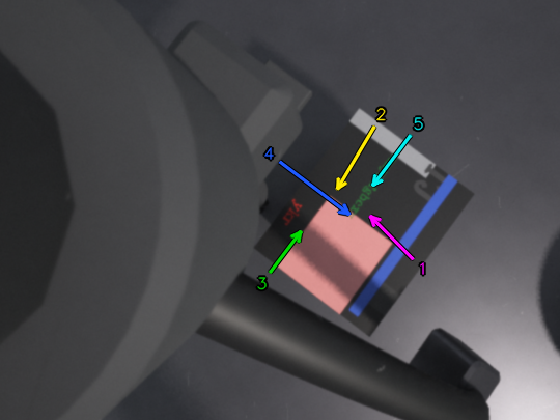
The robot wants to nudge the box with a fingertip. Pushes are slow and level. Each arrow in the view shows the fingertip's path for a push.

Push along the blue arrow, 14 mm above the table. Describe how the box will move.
It slides along with almost no turn.
